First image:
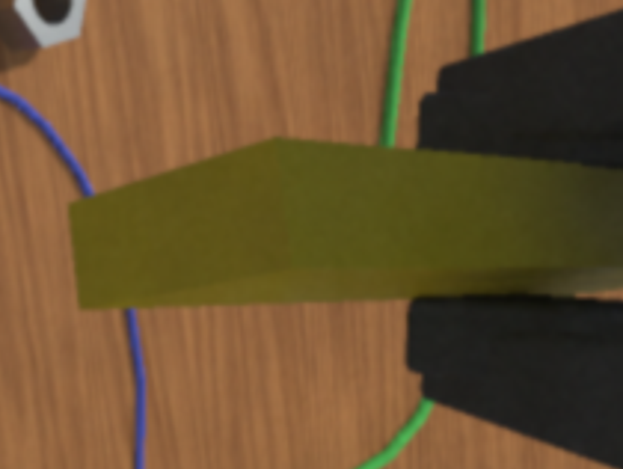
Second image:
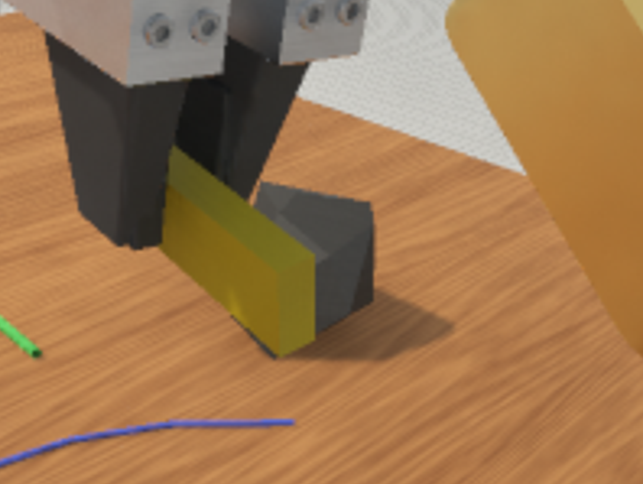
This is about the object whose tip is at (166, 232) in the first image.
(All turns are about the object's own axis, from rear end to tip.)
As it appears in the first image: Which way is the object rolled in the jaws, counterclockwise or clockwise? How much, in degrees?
12° counterclockwise
